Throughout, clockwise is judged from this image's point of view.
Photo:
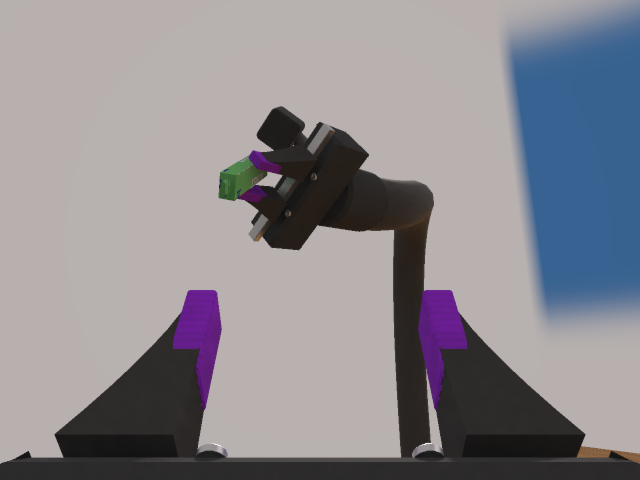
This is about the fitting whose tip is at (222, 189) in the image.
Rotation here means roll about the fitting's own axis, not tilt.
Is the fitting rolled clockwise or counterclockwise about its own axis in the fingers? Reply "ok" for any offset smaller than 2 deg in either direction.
counterclockwise
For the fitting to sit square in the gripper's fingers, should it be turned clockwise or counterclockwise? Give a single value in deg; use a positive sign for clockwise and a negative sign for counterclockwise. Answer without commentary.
27.3
